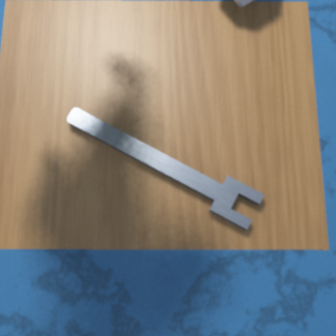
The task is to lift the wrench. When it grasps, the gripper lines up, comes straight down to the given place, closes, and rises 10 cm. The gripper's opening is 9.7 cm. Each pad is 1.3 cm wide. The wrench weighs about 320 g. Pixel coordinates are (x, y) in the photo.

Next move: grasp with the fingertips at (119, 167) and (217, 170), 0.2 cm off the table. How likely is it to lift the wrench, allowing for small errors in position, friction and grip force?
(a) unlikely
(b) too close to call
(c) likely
b
